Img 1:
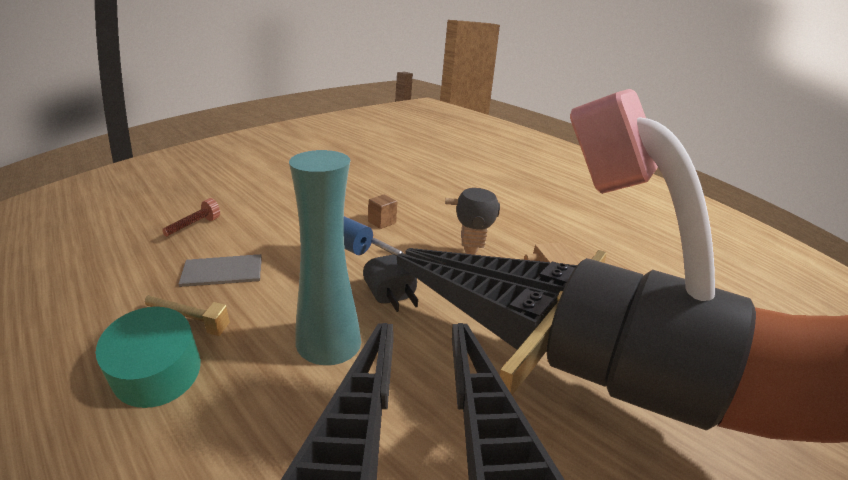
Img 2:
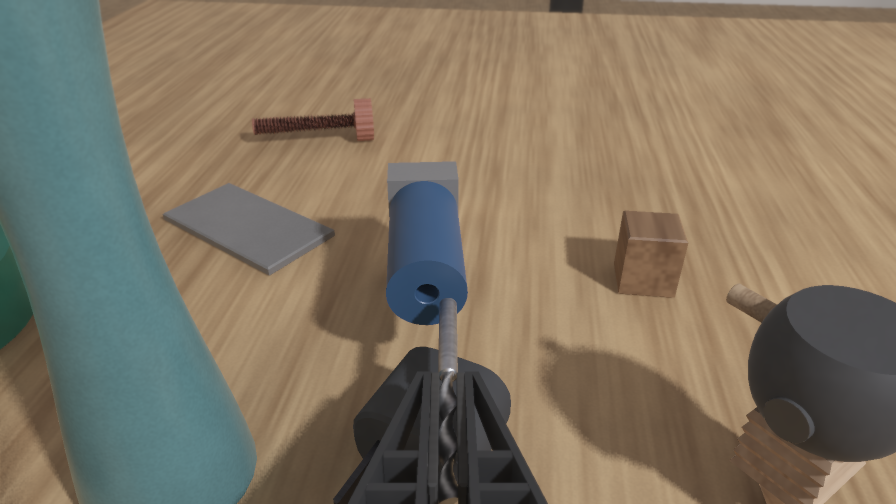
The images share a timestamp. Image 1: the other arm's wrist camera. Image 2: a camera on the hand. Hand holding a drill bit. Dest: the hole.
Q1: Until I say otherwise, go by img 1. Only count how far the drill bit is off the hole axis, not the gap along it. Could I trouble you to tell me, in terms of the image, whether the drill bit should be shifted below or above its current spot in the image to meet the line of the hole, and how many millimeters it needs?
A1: Below, 3.1 mm

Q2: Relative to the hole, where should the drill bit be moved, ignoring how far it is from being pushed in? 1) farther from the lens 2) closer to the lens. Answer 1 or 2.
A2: 2

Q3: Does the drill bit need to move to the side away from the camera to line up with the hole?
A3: No

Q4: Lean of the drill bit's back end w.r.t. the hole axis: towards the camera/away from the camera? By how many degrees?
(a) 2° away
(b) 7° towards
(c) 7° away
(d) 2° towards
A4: d

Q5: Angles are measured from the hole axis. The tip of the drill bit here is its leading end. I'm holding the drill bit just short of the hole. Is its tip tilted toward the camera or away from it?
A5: Away from the camera.
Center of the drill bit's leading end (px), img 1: (372, 240)
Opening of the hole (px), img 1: (363, 241)
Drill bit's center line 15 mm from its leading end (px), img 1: (389, 249)
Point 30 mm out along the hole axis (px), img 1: (399, 257)
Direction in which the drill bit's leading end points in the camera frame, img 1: [-0.79, -0.37, 0.49]
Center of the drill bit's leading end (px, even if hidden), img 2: (448, 303)
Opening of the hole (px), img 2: (426, 294)
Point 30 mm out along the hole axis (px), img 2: (430, 382)
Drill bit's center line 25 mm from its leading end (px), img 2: (448, 378)
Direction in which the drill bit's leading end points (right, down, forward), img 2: [0.00, -0.57, 0.82]
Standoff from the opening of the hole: 4.0 mm
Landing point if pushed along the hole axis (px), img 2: (447, 293)
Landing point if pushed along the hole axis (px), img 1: (368, 238)
